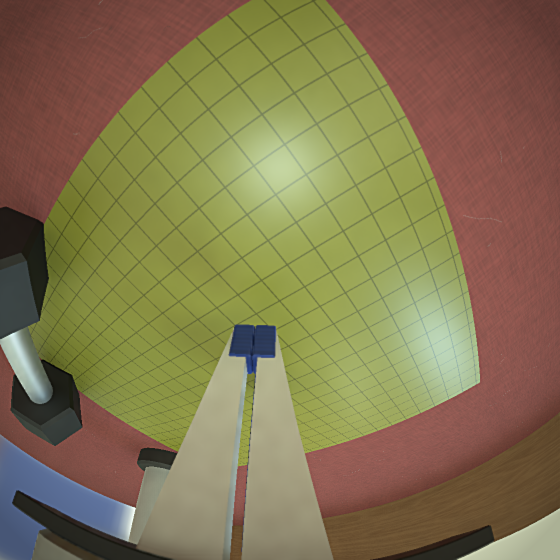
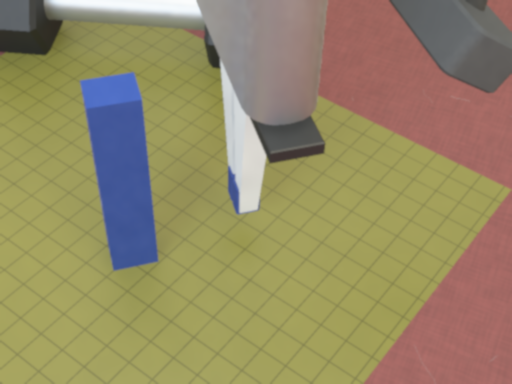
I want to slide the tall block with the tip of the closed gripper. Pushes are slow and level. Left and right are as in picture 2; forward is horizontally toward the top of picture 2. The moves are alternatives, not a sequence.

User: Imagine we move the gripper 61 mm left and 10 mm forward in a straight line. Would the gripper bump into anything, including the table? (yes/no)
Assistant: yes

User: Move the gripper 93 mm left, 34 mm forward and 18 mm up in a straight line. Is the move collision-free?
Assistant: Yes.

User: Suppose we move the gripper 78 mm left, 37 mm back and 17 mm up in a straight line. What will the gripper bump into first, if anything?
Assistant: The tall block

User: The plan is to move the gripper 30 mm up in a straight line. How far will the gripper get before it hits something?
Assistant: All the way
